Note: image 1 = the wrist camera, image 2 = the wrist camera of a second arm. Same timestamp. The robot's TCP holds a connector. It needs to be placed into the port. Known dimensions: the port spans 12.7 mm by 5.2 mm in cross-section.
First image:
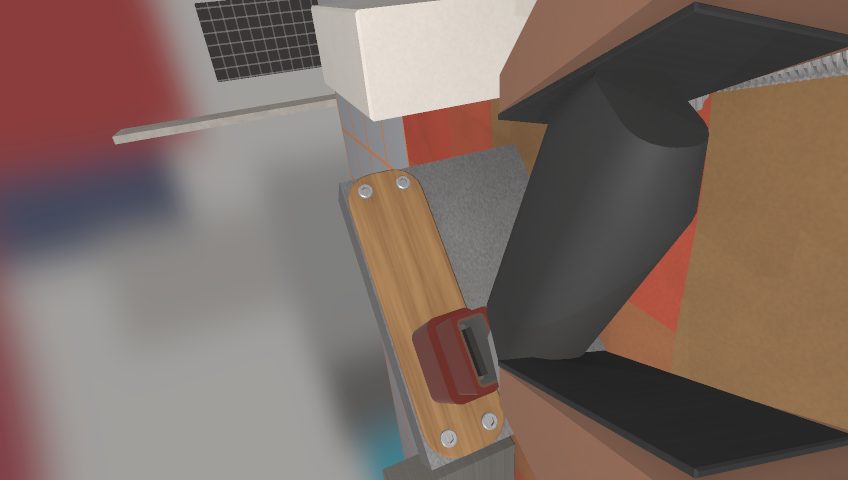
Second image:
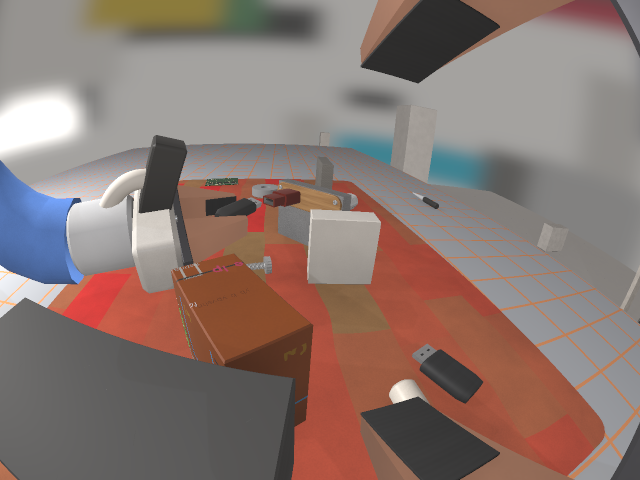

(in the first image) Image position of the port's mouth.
[481, 349]
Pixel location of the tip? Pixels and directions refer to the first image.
[507, 368]
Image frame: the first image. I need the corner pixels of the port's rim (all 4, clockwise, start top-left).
[458, 322], [481, 314], [505, 376], [481, 385]
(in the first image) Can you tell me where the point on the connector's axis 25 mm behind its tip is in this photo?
[548, 290]
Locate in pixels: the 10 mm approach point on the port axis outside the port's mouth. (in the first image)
[499, 343]
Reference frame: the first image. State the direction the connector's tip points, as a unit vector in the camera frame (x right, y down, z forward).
[-0.06, 0.62, 0.78]
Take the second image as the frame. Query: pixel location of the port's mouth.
[268, 201]
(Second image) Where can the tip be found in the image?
[255, 201]
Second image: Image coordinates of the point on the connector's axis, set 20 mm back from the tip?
[243, 207]
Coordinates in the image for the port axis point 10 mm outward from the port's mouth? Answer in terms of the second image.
[260, 203]
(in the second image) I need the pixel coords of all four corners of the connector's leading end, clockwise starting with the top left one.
[251, 197], [262, 202], [260, 206], [249, 201]
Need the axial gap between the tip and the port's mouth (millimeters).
11.5
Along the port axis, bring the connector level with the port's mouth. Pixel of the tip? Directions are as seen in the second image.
[265, 199]
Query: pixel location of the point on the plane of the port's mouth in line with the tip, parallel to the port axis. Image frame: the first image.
[485, 371]
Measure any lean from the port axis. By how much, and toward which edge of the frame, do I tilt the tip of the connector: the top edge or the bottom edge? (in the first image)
20° toward the top edge
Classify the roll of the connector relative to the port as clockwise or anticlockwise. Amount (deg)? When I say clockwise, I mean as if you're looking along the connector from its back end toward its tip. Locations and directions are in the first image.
15° clockwise
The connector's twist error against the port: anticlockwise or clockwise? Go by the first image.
The twist error is clockwise.
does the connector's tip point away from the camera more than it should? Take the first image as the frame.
yes
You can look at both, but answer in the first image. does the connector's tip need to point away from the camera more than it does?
no
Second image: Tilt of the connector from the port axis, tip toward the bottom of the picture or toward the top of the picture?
Up
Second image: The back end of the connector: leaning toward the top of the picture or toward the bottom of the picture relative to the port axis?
Down
